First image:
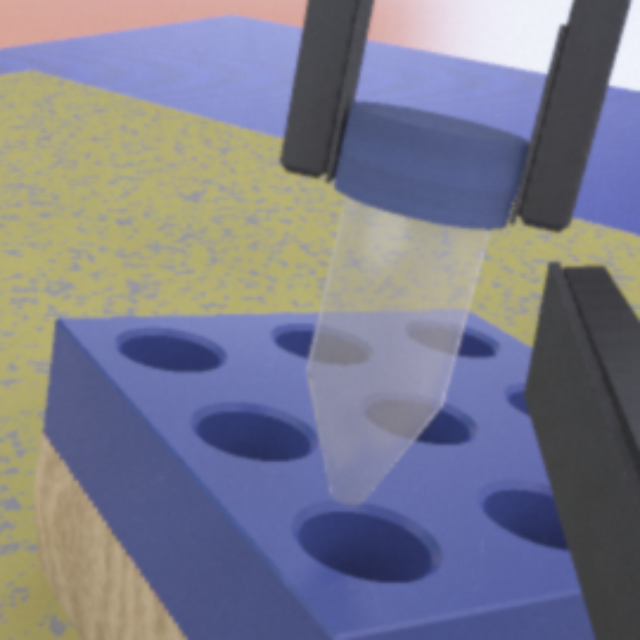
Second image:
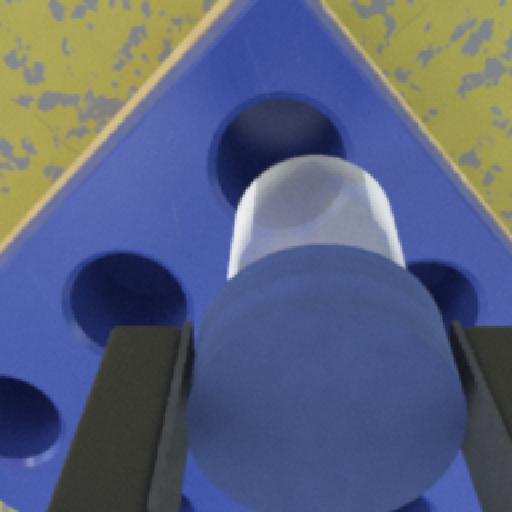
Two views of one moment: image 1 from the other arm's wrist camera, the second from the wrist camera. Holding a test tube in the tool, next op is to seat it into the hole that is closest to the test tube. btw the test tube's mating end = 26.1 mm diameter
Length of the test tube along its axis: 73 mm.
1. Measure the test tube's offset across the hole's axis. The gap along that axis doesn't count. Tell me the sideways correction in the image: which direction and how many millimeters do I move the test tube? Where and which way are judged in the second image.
Left, 5.6 mm
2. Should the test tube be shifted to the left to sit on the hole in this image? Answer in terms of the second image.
Yes
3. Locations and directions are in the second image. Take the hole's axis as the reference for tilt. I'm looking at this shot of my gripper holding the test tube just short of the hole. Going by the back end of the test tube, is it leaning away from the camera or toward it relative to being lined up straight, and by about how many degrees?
Away from the camera, 3°
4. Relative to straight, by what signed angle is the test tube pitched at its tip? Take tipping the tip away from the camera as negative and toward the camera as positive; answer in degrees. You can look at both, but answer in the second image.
+3°
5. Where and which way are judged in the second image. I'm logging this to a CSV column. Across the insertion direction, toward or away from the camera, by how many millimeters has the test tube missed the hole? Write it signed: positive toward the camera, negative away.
0.7
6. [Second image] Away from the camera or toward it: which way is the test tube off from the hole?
toward
